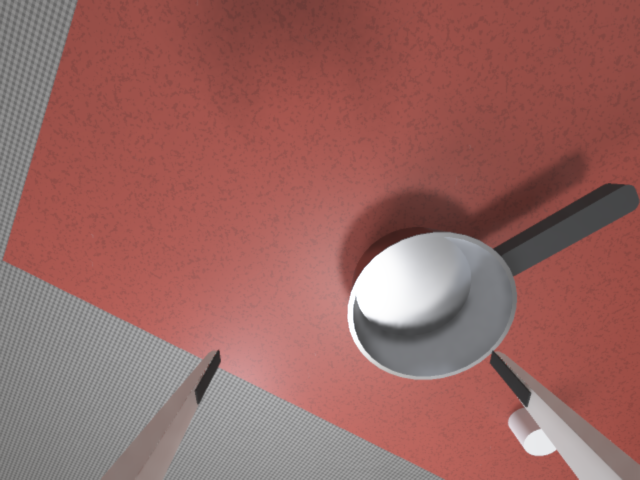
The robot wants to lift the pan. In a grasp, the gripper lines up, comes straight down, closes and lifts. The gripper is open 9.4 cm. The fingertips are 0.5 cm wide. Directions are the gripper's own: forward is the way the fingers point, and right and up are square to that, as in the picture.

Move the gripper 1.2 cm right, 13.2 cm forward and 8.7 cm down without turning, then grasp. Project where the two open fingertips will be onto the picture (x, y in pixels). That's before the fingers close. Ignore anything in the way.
[297, 333] and [400, 333]

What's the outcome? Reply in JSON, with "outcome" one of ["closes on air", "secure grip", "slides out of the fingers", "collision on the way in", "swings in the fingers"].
{"outcome": "swings in the fingers"}

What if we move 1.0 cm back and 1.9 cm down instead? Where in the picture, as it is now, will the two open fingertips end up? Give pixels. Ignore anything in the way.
[215, 423] and [499, 426]

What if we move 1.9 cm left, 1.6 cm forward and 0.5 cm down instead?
[191, 338] and [418, 339]
